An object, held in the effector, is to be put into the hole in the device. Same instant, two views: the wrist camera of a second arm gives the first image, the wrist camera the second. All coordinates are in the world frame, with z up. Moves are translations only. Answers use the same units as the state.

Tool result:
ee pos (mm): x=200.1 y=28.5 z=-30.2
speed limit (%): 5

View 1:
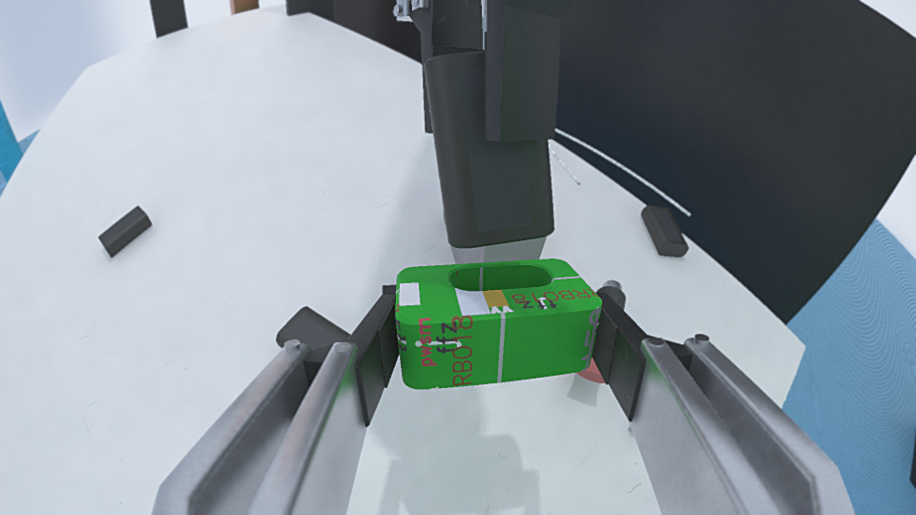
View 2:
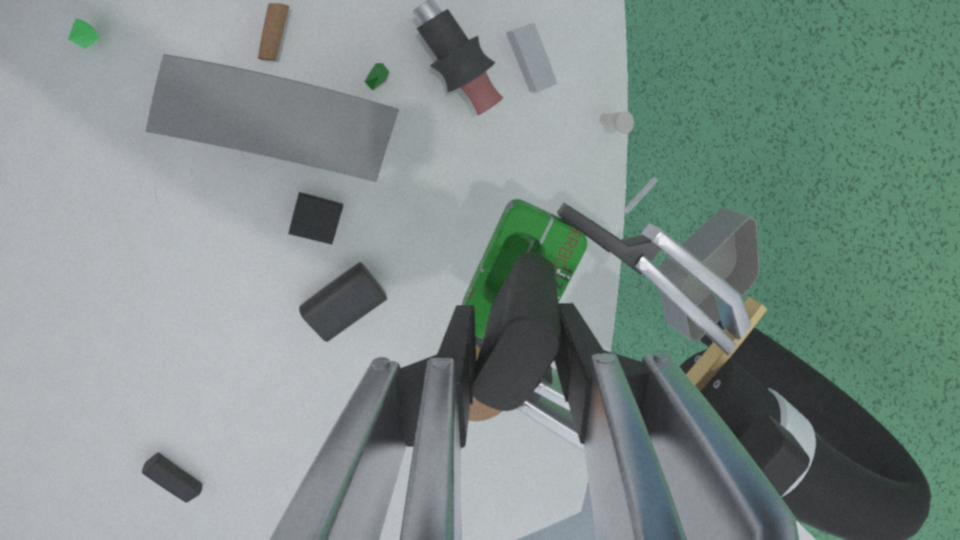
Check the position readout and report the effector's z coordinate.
-30.2
